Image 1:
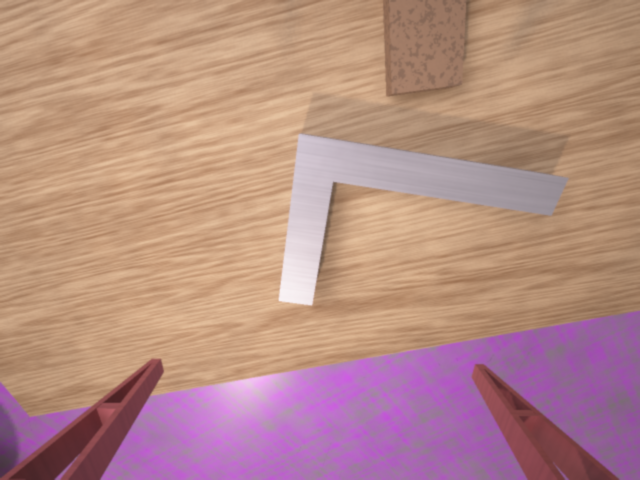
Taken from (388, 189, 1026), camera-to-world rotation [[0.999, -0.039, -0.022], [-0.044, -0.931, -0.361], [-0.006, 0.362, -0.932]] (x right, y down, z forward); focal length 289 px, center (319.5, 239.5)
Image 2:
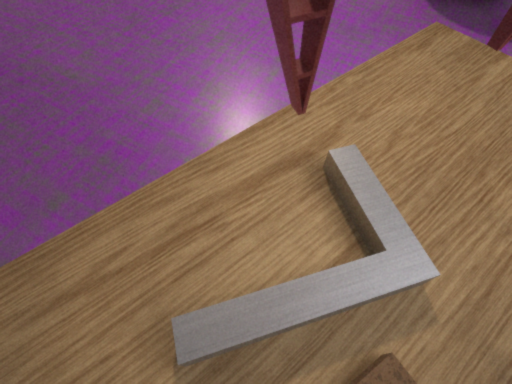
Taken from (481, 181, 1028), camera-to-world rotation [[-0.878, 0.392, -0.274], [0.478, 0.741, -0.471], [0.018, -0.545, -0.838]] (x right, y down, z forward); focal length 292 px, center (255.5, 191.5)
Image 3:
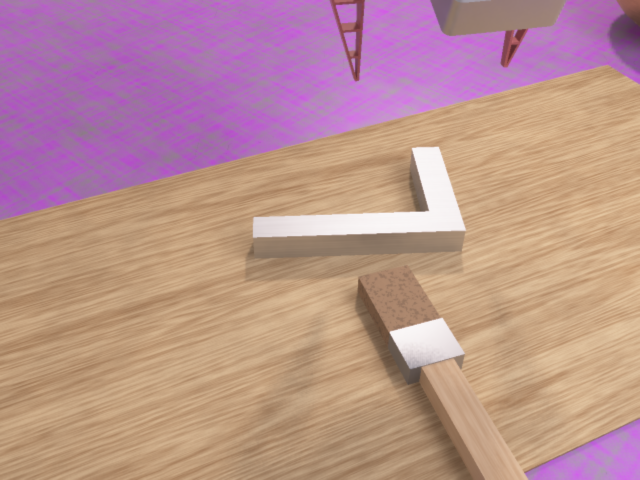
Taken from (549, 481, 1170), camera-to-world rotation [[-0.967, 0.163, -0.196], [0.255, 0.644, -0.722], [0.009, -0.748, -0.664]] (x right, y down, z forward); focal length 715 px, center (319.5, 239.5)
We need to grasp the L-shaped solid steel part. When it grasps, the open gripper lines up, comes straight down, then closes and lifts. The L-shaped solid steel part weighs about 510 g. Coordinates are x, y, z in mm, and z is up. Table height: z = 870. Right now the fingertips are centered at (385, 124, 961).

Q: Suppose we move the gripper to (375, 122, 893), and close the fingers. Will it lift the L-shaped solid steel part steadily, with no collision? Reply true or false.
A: false

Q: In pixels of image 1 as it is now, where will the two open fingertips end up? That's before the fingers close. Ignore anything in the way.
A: (214, 267) and (389, 270)

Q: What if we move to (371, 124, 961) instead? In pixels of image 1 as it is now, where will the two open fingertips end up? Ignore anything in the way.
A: (115, 366) and (424, 371)

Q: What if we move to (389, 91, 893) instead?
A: (248, 317) and (411, 319)
